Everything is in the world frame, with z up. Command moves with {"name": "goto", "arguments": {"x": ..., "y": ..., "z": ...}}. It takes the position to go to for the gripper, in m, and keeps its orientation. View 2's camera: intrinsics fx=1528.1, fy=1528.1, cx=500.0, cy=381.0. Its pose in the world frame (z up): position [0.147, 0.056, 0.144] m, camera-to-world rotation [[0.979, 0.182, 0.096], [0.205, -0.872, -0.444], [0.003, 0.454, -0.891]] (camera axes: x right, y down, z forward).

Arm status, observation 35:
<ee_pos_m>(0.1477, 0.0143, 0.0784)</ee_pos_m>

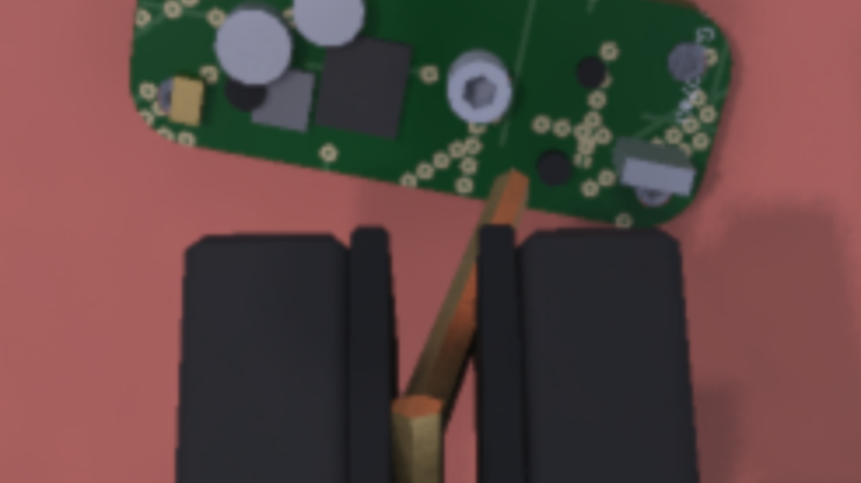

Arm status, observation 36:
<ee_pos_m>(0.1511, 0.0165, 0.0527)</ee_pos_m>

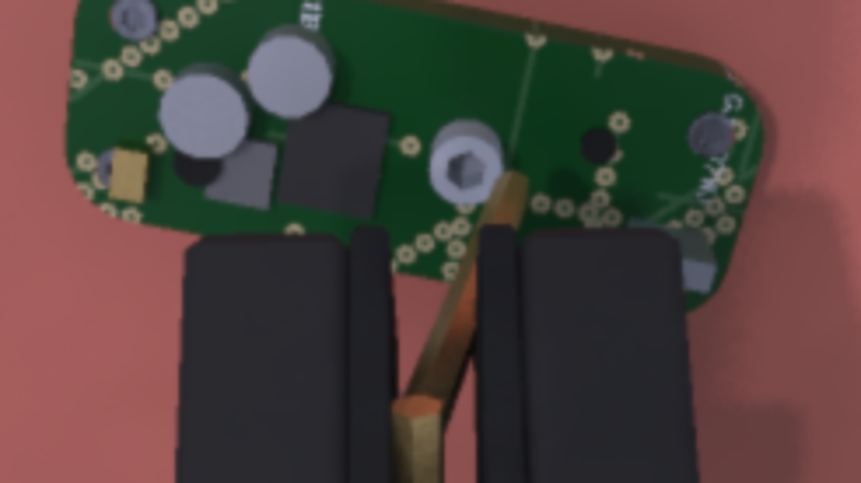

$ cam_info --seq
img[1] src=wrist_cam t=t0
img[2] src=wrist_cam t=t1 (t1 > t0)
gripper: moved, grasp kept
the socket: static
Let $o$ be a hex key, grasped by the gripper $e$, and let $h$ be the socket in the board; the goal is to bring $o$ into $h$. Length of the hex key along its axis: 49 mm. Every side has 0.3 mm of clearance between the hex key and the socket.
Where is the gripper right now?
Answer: (0.1511, 0.0165, 0.0527)

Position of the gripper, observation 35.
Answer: (0.1477, 0.0143, 0.0784)

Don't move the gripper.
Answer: {"name": "goto", "arguments": {"x": 0.1511, "y": 0.0165, "z": 0.0527}}
